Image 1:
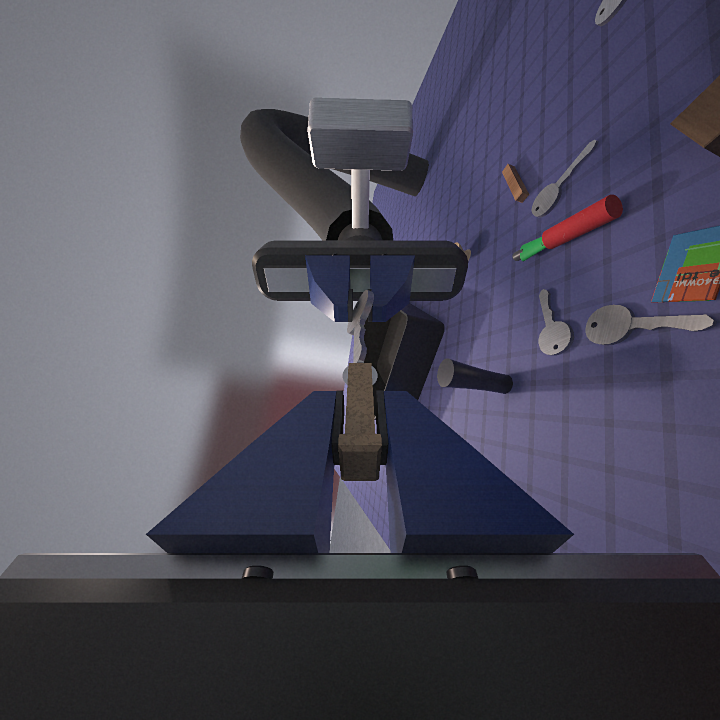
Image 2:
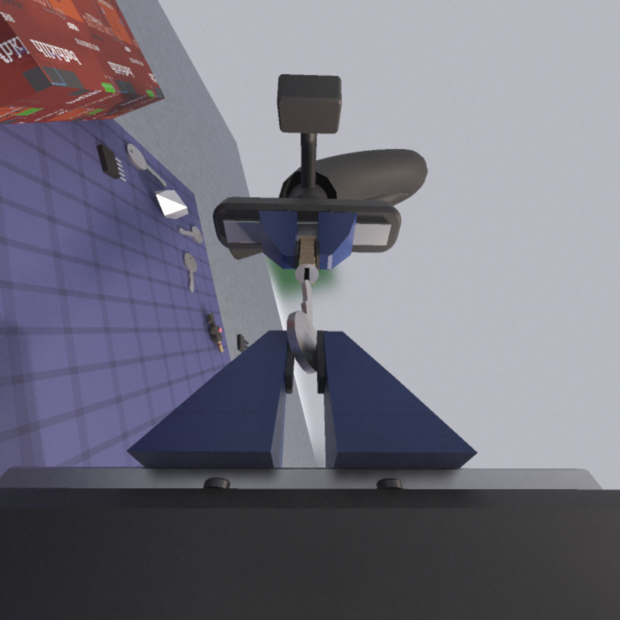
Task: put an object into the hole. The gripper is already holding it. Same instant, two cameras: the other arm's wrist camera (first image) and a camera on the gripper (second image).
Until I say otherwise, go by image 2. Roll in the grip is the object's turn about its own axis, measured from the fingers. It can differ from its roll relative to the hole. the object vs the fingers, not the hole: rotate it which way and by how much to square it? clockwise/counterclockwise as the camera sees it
clockwise, 27.7°

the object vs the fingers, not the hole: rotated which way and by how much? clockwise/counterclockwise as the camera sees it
counterclockwise, 27.7°

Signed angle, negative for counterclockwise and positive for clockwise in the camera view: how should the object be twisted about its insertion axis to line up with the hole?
27.7°

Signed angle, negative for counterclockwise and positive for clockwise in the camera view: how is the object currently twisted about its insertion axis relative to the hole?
-27.7°
